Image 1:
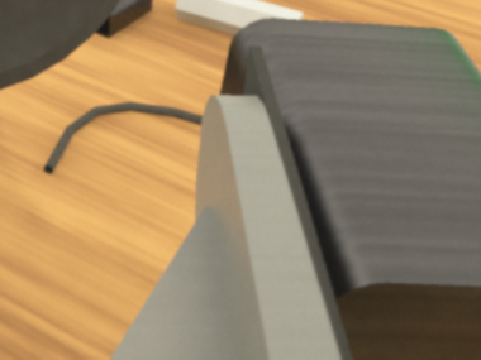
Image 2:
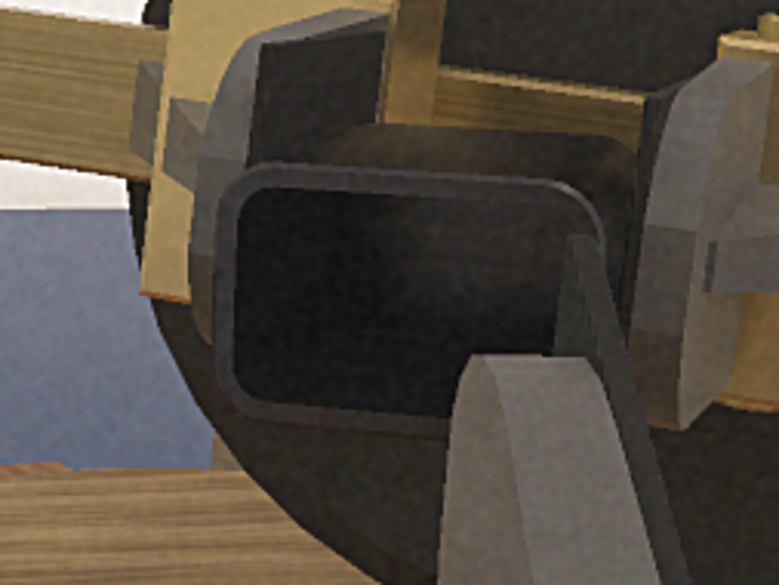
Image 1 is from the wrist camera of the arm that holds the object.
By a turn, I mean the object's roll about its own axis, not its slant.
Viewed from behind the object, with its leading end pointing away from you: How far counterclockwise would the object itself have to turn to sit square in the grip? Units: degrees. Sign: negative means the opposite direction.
5

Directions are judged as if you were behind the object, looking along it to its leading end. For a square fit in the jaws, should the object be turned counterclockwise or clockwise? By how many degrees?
counterclockwise, 5°

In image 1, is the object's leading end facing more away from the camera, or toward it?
away

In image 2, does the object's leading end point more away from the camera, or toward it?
toward

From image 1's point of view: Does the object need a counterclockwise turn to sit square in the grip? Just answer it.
yes

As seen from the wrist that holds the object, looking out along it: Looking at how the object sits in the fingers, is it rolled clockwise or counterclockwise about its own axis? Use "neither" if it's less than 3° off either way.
clockwise
